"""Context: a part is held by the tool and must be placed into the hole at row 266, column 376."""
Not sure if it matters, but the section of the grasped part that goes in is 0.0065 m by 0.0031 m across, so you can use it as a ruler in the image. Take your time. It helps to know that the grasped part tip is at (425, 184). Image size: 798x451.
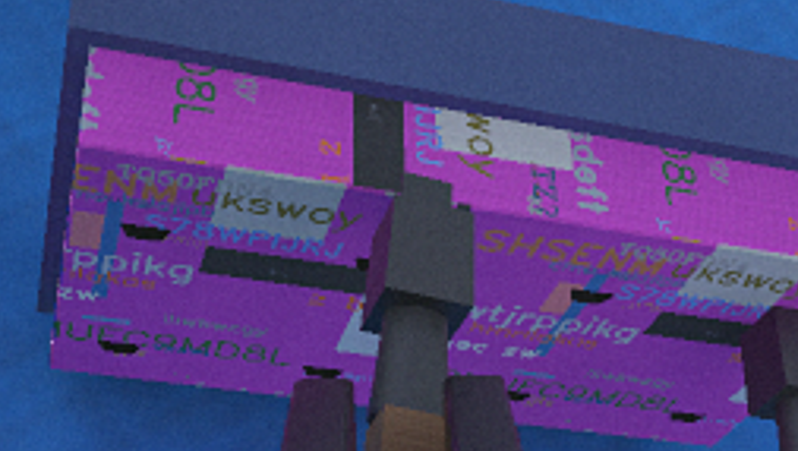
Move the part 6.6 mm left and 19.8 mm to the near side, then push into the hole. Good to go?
Not yet. That move goes the wrong way. Tilt the part's back end 5 degrees right, pivoting on its tip. Move the part 6.6 mm left and 19.8 mm to the far side. Then guide it straight in.
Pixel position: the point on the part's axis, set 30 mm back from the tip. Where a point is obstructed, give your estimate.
(410, 397)
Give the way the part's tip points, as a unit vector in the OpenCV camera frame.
[0.08, -0.87, 0.49]
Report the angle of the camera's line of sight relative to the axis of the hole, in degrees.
57 degrees
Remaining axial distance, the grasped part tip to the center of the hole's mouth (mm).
1.0 mm
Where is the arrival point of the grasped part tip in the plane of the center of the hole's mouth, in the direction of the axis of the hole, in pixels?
(425, 178)
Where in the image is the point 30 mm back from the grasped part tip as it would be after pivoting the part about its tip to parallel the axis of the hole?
(433, 399)
